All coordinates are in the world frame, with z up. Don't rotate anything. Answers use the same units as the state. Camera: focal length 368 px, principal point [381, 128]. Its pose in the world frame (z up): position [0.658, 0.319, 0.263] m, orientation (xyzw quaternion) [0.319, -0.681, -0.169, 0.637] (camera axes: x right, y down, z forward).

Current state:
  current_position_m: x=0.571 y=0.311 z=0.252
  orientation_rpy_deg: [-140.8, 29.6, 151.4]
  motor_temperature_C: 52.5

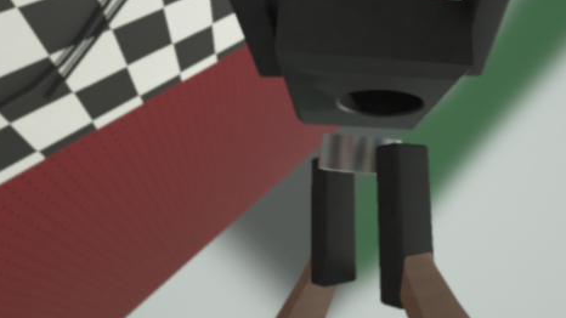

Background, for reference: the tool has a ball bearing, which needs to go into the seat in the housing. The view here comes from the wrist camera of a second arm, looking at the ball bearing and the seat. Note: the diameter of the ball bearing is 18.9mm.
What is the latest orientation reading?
[-140.8, 29.6, 151.4]
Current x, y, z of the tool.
x=0.571 y=0.311 z=0.252
